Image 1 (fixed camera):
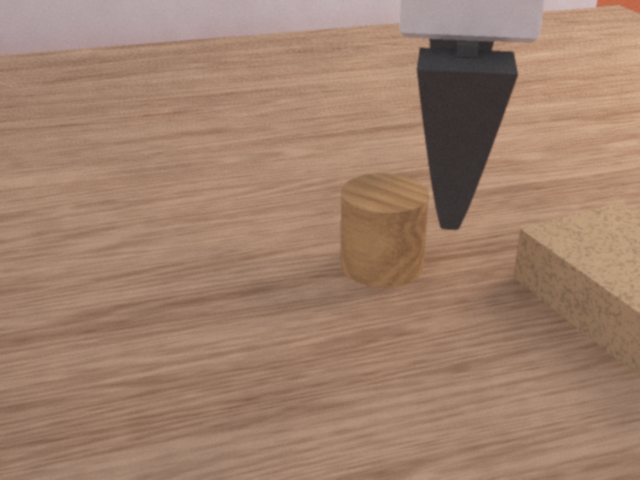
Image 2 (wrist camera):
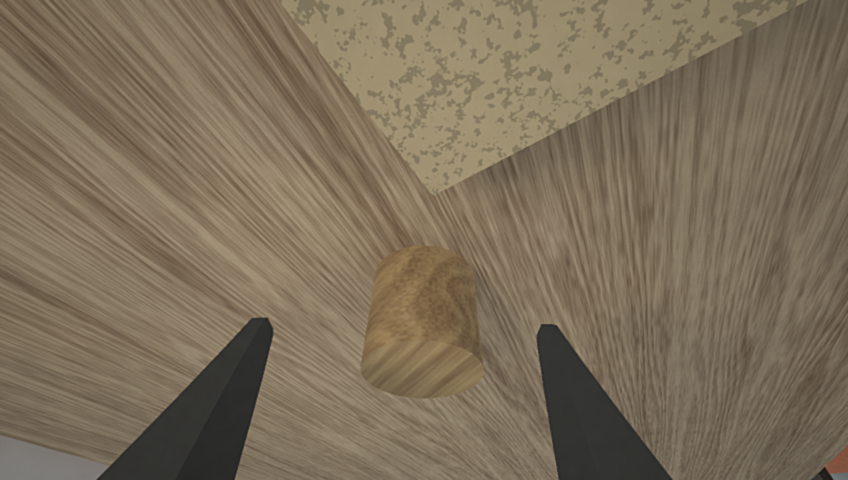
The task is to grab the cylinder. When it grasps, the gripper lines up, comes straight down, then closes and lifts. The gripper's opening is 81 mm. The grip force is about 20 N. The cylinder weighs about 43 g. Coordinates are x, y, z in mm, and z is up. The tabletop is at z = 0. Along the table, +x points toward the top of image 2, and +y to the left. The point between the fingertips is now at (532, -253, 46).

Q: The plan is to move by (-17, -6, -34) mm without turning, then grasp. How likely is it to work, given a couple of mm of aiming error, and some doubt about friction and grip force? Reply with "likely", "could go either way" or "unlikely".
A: likely
